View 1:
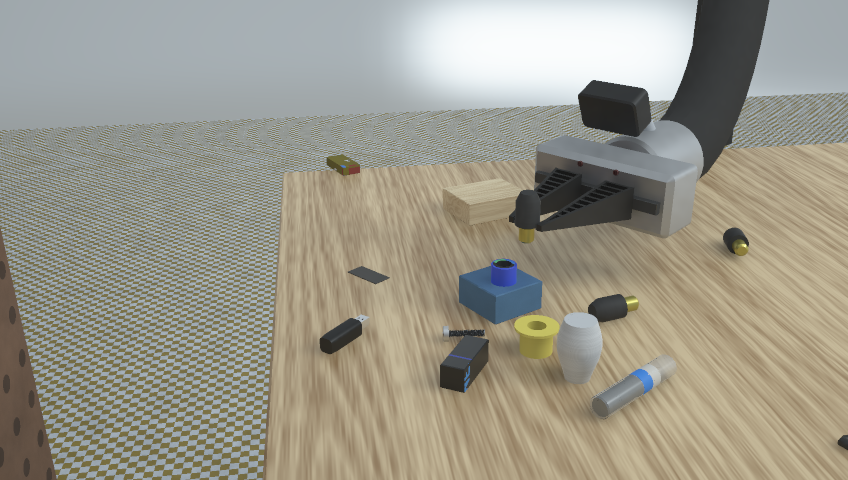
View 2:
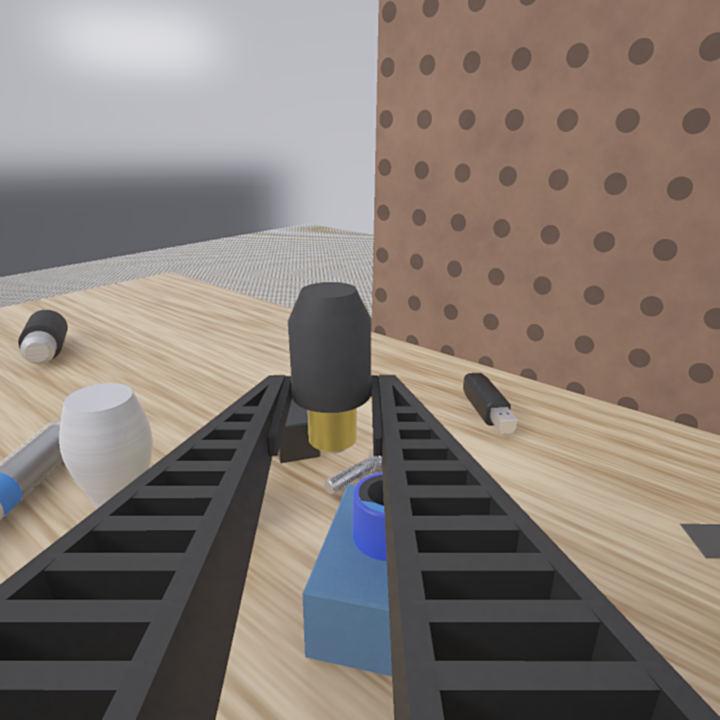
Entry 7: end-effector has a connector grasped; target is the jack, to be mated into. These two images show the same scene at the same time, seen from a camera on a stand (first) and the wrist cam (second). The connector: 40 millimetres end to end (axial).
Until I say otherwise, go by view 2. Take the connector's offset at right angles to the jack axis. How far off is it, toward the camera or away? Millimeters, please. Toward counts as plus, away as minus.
+7.7 mm
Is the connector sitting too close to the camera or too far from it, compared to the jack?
Too close
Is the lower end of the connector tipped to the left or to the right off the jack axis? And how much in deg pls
Right, 0.9 degrees
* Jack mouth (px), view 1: (503, 263)
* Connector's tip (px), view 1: (526, 241)
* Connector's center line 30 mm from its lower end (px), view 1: (528, 204)
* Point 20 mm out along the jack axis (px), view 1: (504, 239)
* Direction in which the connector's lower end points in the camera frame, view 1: [0.00, 0.92, 0.39]
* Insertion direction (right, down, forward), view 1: [0.01, 0.92, 0.38]
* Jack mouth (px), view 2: (389, 492)
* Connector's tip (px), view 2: (333, 444)
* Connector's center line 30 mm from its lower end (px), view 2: (329, 330)
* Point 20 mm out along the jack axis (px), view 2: (391, 430)
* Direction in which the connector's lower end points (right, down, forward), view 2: [0.00, 0.92, 0.40]
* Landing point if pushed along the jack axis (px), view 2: (333, 510)
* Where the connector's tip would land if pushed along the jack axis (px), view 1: (525, 265)
